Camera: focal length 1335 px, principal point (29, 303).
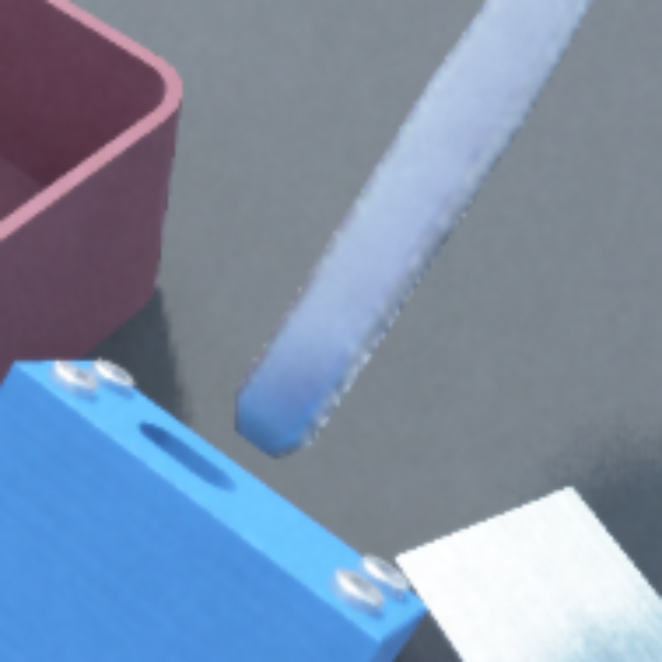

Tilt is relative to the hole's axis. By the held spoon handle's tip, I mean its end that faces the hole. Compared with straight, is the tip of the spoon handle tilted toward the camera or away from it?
The tip is tilted 3° away from the camera.

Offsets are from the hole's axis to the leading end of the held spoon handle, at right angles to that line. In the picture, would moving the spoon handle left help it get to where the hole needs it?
Yes

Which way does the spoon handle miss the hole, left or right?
right

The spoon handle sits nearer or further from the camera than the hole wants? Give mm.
Further, 15 mm.

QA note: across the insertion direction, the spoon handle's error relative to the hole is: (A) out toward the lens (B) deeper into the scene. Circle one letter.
B

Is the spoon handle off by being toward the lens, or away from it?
Away from the lens, 15 mm.
